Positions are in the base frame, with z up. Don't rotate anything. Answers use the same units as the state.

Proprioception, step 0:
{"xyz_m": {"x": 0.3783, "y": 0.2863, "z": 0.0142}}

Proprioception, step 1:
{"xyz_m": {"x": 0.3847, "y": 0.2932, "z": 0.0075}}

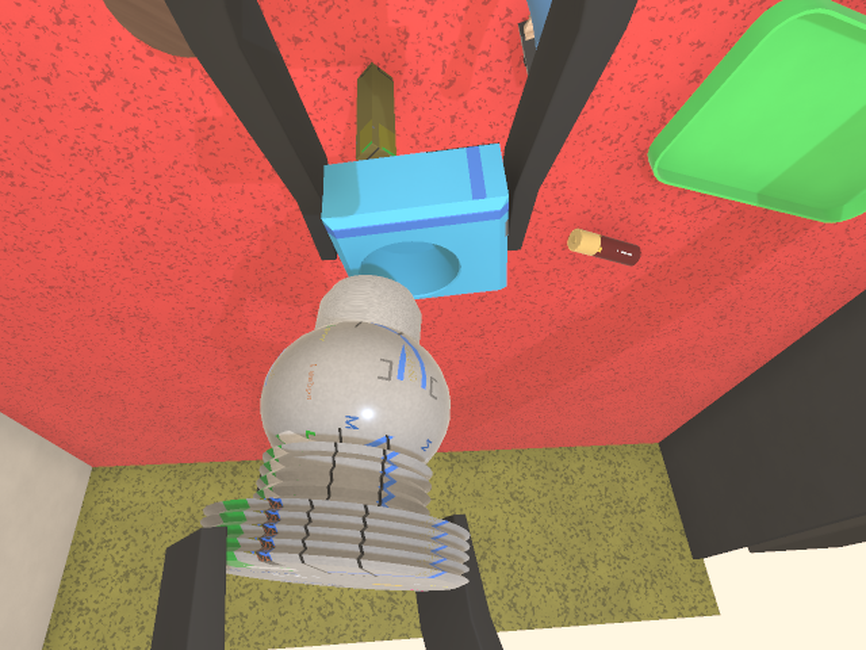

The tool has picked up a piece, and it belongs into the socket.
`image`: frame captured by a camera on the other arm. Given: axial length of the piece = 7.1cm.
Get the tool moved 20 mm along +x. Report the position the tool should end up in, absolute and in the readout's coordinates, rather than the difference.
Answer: {"x": 0.4047, "y": 0.2932, "z": 0.0075}
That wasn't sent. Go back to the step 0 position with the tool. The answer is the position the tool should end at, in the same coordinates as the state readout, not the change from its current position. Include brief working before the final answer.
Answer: Now at {"x": 0.3847, "y": 0.2932, "z": 0.0075}
Move by {"x": -0.0064, "y": -0.0069, "z": 0.0067}
x: 0.3847 - 0.0064 = 0.3783
y: 0.2932 - 0.0069 = 0.2863
z: 0.0075 + 0.0067 = 0.0142
So: {"x": 0.3783, "y": 0.2863, "z": 0.0142}
